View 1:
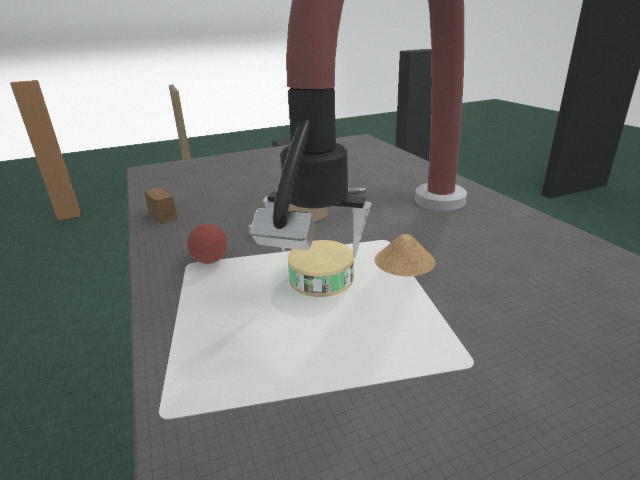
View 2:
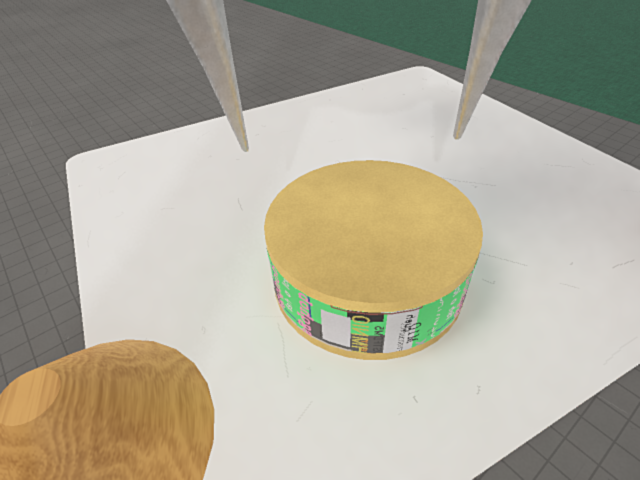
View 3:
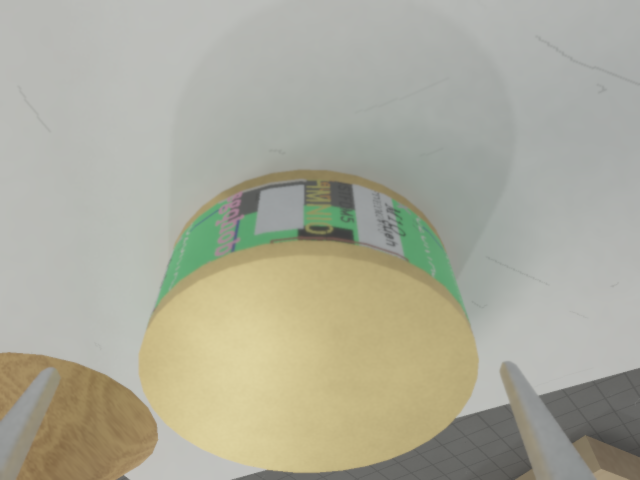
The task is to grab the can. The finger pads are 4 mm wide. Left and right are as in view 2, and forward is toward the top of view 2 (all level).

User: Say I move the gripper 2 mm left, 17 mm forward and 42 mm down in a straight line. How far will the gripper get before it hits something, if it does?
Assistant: All the way
